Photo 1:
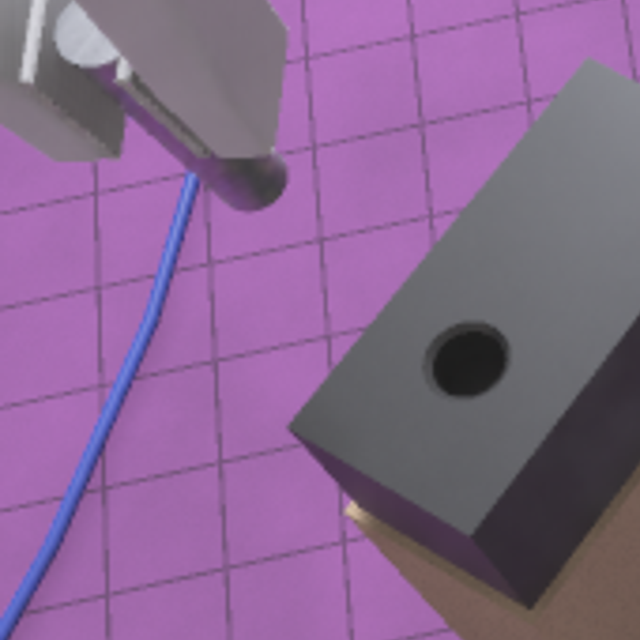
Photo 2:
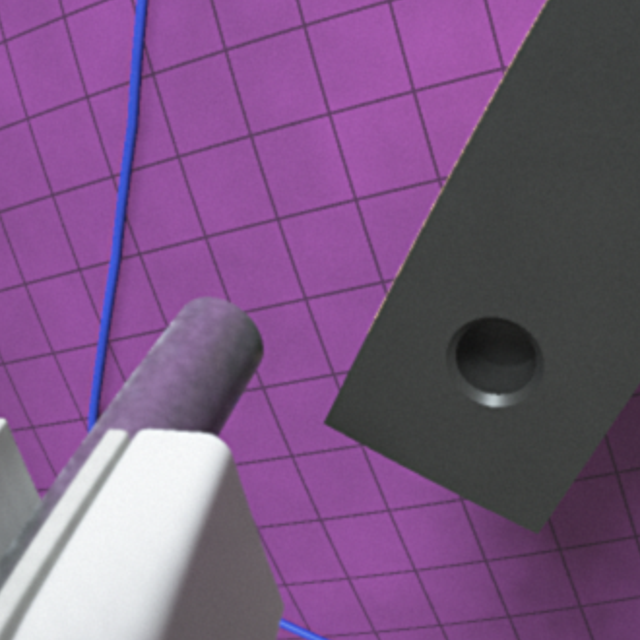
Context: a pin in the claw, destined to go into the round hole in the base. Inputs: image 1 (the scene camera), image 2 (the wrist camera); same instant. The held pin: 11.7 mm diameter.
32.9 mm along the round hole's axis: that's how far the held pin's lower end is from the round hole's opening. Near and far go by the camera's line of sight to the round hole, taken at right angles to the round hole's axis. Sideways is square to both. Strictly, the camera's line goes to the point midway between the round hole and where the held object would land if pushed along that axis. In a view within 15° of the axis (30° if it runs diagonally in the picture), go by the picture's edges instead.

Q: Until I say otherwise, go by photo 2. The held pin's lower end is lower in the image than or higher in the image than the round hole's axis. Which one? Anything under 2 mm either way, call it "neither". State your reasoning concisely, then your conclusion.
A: Leading end at [219, 339], round hole at [494, 362]
Gap along the axis ≈ 32.9 mm
Pushed straight in, it lands at [306, 249]
Its miss has a component of 111.9 px toward the top of the picture
Scale that way ≈ 6.12 px/mm
Offset = 111.9 / 6.12 = 18.3 mm
Answer: Higher

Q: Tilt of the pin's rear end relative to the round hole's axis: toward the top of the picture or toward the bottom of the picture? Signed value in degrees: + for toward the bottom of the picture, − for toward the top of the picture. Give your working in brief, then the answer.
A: Leading end at [219, 339]
10 mm back along its center line: [187, 386]
If it were straight, that would be at [184, 376]
The difference has a component of 10.7 px toward the bottom of the picture
At about 8.12 px/mm, that's 10.7 / 8.12 = 1.3 mm
Its rear end leans asin(1.3 / 10) = 7° that way, so its leading end points toward the top of the picture
Answer: 7

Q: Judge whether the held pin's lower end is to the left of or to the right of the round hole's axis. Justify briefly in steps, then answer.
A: Leading end at [219, 339], round hole at [494, 362]
Gap along the axis ≈ 32.9 mm
Pushed straight in, it lands at [306, 249]
Its miss has a component of 178.0 px to the left
Scale that way ≈ 6.31 px/mm
Offset = 178.0 / 6.31 = 28.2 mm
Answer: Left
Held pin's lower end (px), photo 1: [253, 179]
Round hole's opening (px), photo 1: [466, 361]
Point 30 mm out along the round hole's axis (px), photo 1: [412, 282]
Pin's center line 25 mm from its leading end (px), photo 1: [190, 119]
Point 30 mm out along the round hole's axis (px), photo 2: [460, 468]
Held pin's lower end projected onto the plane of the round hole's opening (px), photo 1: [322, 269]
